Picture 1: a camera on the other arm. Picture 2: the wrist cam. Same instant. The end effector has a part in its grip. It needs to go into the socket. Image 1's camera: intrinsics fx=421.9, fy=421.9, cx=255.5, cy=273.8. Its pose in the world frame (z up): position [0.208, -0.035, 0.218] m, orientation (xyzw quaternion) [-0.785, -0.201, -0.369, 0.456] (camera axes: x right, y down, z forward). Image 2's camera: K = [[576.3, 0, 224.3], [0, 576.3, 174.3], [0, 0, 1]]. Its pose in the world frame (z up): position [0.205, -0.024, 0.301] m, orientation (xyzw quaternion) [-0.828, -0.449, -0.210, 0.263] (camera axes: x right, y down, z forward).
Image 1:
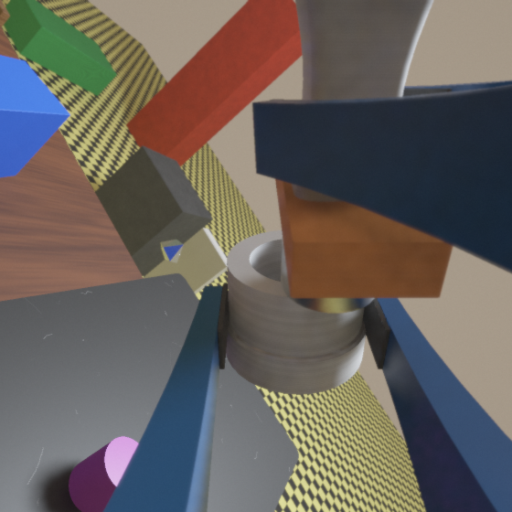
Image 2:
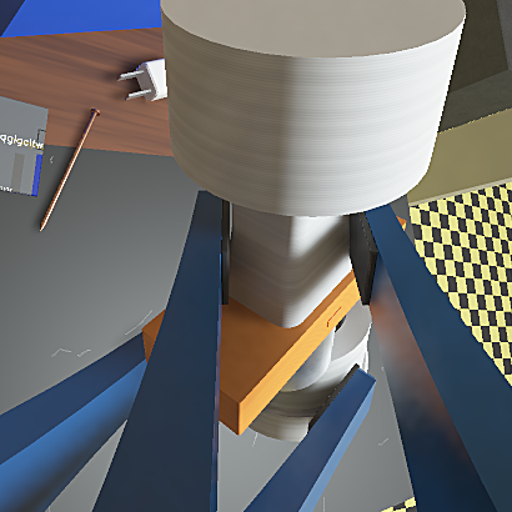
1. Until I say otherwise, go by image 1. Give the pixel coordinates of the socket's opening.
(297, 258)
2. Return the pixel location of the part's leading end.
(328, 286)
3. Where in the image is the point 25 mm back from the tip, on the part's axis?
(338, 180)
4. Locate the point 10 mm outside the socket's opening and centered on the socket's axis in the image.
(299, 223)
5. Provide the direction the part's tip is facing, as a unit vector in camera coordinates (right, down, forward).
[0.00, 0.86, 0.50]
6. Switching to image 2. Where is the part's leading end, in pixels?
(281, 350)
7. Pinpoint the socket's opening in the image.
(295, 301)
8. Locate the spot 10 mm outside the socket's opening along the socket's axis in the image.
(298, 272)
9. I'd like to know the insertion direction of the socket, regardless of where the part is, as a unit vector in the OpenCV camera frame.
[0.01, 0.81, 0.59]
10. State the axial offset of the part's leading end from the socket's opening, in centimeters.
0.01 cm
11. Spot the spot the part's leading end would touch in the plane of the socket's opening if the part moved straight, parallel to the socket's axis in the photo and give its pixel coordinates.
(281, 350)
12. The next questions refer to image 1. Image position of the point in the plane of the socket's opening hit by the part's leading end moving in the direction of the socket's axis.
(328, 287)
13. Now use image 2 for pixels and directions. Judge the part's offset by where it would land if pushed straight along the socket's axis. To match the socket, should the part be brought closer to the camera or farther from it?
Farther
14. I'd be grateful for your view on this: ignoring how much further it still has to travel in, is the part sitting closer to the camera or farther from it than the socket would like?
closer
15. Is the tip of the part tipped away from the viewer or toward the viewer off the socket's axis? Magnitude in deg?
0°
